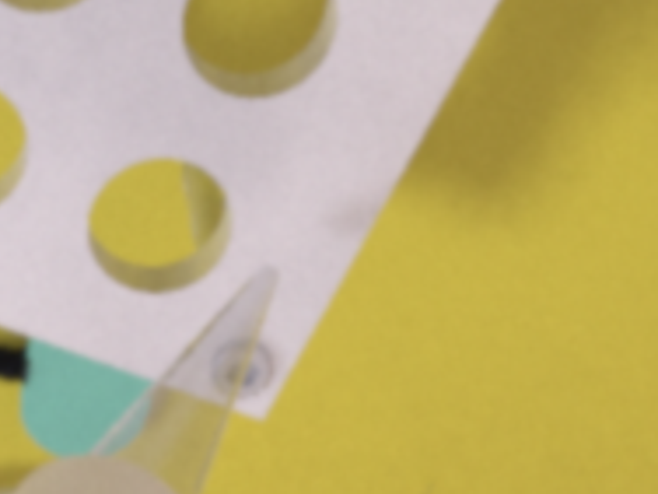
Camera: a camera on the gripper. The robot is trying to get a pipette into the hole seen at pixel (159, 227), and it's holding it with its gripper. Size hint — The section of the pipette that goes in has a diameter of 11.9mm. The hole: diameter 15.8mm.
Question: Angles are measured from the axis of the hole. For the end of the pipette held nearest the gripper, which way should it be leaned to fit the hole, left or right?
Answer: right
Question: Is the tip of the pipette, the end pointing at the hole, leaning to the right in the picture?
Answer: Yes
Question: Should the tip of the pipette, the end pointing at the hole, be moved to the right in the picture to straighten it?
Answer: No
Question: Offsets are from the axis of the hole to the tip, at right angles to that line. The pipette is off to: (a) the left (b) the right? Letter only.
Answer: b
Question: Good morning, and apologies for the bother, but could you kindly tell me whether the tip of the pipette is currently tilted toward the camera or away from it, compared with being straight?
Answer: Away
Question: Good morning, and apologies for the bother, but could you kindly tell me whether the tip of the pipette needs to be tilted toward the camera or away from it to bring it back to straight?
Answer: Toward
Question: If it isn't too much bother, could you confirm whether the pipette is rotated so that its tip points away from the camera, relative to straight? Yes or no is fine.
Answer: Yes
